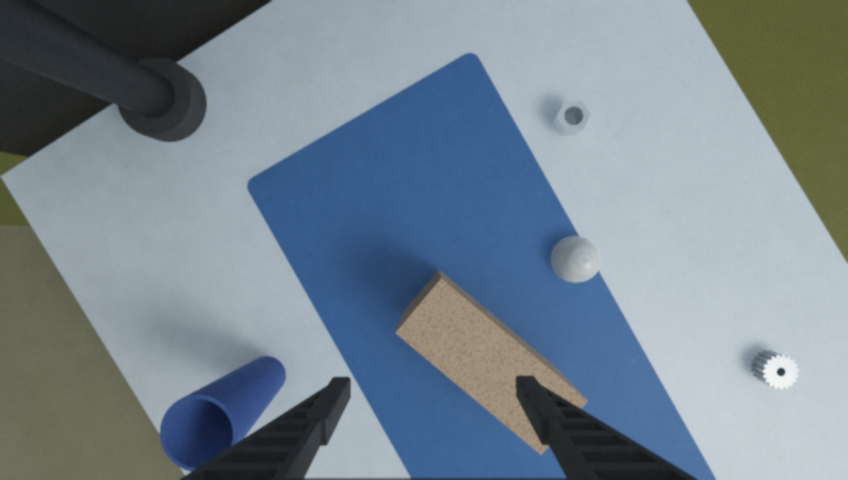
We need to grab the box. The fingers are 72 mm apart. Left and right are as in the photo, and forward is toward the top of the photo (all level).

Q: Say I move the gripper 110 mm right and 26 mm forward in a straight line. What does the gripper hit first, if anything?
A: Nothing
